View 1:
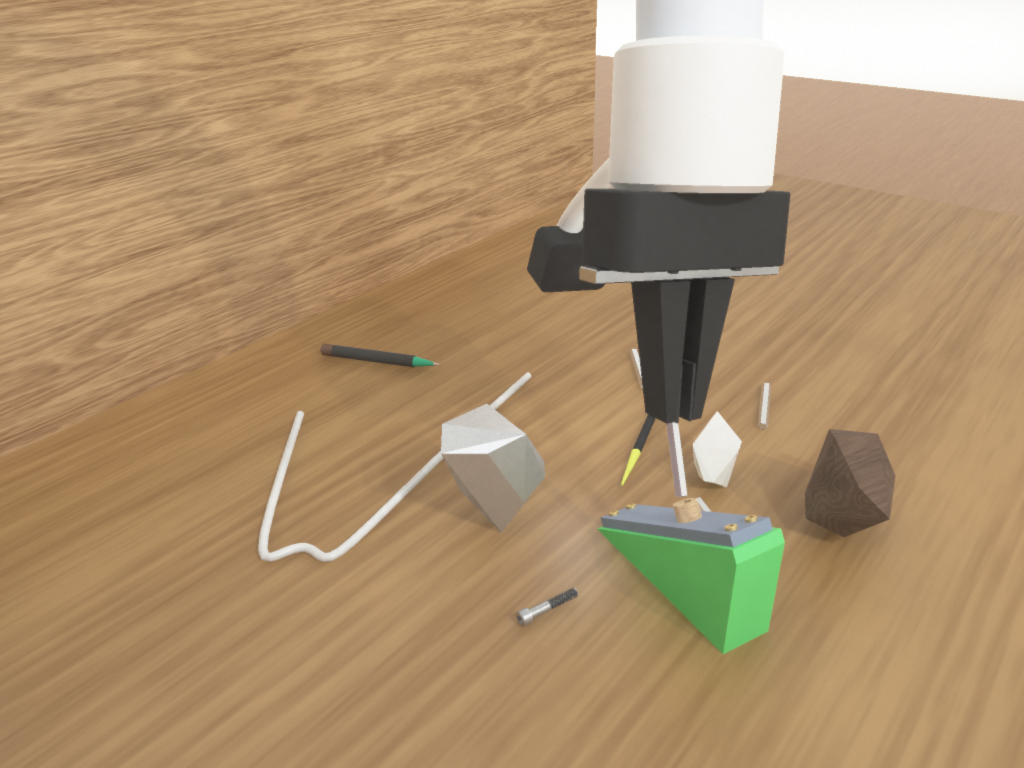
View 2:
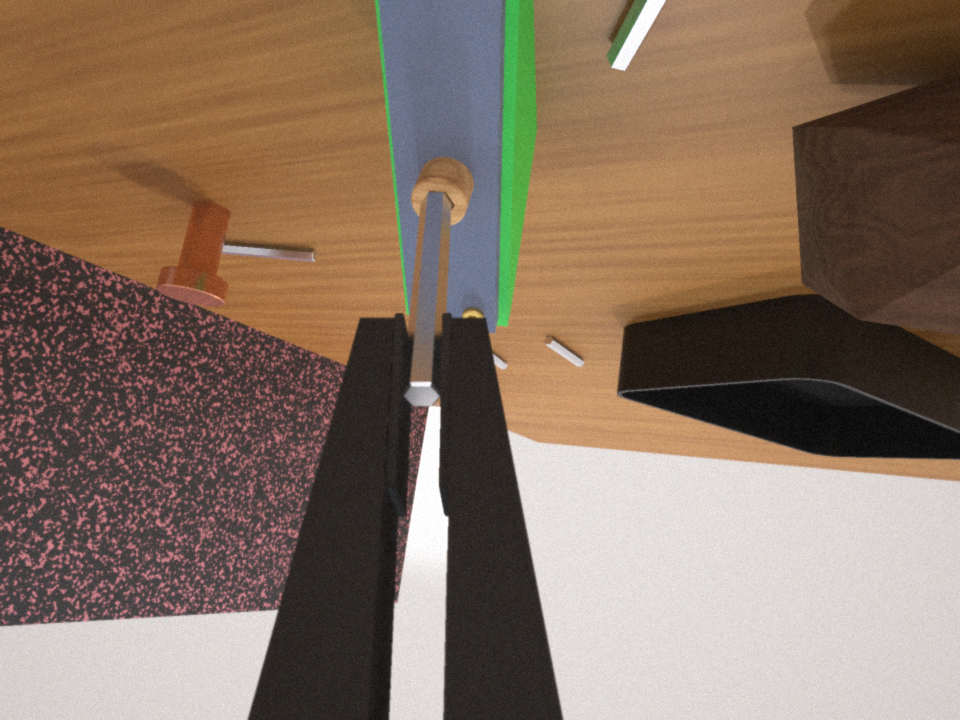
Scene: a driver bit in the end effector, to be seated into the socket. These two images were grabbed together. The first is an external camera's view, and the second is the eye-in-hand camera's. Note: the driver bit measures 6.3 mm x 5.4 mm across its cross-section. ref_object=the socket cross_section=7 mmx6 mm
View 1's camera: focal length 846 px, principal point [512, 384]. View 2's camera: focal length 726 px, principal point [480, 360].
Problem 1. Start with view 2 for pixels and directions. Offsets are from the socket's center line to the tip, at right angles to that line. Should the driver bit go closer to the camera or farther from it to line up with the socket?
Farther
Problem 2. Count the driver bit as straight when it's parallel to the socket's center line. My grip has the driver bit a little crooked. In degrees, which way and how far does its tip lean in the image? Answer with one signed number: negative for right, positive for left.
9.2°
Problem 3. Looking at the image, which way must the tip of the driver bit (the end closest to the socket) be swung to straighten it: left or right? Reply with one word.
right
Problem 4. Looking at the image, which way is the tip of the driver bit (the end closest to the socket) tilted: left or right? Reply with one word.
left
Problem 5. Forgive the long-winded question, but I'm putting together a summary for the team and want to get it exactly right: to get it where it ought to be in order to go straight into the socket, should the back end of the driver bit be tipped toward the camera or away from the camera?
Away
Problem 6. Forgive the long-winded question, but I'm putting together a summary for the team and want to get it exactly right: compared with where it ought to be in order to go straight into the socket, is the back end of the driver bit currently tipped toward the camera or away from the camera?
Toward
